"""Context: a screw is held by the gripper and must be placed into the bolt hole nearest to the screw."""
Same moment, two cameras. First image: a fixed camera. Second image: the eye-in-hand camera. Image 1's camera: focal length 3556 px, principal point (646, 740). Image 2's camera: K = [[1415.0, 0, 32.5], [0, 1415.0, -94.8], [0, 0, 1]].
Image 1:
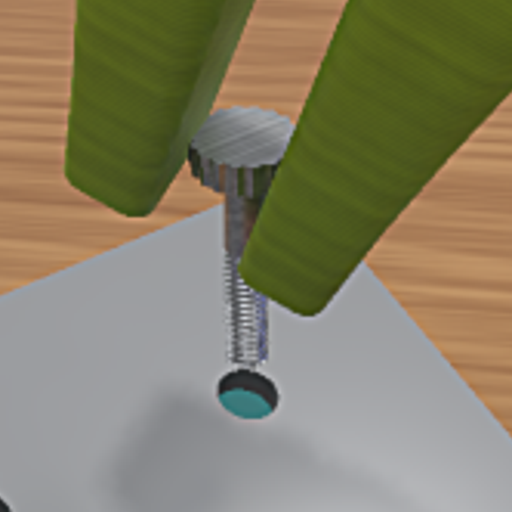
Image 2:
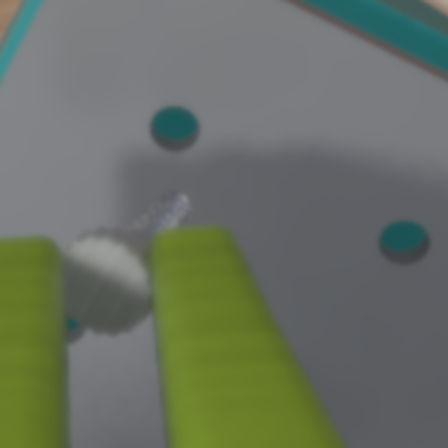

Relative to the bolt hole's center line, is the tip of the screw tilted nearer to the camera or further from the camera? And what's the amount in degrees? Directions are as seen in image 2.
8° further

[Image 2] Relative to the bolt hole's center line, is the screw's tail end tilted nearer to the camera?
yes

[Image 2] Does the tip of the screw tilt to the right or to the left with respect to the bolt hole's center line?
right

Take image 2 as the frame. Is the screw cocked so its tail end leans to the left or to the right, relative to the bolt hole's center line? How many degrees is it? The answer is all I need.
16° left

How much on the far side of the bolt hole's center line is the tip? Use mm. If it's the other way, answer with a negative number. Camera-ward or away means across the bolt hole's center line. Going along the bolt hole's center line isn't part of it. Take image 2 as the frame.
3

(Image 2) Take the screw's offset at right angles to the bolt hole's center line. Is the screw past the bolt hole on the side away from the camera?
Yes

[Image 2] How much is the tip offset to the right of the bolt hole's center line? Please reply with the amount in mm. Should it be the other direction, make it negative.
0
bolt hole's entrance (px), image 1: (247, 394)
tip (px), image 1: (246, 356)
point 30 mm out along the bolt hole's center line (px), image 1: (329, 96)
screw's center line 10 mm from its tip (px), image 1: (245, 230)
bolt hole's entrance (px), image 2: (174, 128)
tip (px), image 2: (173, 208)
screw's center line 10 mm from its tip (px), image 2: (134, 251)
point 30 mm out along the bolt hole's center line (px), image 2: (162, 329)
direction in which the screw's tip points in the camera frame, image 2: [0.38, -0.13, 0.91]
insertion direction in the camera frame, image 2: [0.12, -0.29, 0.95]
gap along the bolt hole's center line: 8 mm
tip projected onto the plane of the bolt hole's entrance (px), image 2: (176, 164)
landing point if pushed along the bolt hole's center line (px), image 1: (227, 426)

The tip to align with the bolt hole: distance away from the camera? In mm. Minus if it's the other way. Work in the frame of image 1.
3

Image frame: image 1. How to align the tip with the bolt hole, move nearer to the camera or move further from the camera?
further
